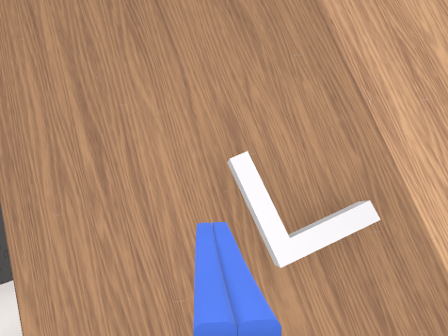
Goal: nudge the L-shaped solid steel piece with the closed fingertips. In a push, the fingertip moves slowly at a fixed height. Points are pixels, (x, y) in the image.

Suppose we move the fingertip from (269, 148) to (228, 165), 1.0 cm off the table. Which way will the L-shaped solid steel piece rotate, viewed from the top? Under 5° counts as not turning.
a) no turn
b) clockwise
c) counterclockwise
c
